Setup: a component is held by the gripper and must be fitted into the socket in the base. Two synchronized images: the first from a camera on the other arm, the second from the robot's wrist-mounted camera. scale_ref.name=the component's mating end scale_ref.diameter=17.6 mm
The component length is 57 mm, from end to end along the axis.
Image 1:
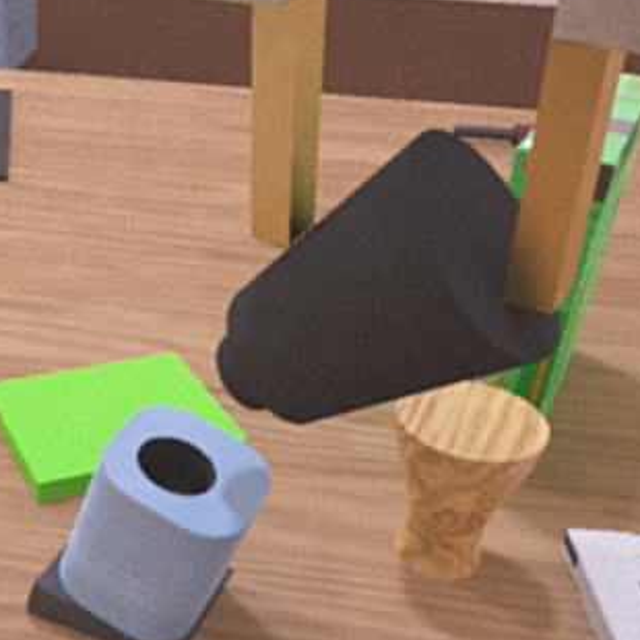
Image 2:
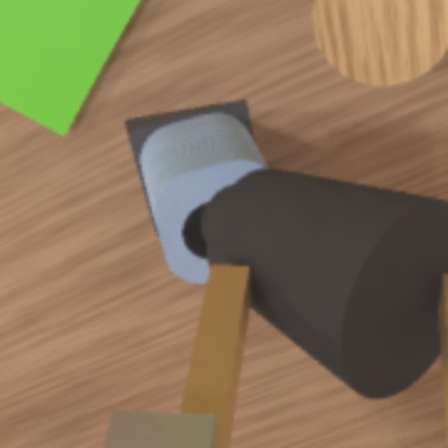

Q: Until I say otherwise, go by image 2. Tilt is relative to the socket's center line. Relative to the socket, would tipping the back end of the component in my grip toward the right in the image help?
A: No
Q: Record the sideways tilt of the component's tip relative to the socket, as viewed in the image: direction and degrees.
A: Left, 29°
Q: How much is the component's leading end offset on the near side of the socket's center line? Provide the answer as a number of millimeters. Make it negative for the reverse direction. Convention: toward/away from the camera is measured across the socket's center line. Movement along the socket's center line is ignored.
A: +13
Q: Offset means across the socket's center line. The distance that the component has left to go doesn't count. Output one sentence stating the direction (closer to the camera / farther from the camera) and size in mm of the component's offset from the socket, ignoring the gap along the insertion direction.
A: The component is 13 mm closer to the camera.
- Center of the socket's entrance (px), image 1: [176, 465]
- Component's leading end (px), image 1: [244, 373]
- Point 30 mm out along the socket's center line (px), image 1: [226, 355]
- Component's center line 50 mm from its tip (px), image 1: [452, 262]
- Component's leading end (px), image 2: [228, 217]
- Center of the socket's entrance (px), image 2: [214, 230]
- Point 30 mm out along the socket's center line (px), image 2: [236, 287]
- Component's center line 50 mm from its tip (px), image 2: [387, 290]
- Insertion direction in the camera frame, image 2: [-0.30, -0.54, 0.79]
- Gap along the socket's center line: 20 mm
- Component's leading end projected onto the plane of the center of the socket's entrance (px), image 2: [214, 184]
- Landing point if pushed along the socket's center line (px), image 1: [212, 440]
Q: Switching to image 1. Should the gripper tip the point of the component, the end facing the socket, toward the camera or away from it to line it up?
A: Toward the camera
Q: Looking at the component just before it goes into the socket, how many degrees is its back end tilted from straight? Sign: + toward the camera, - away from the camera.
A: +9°
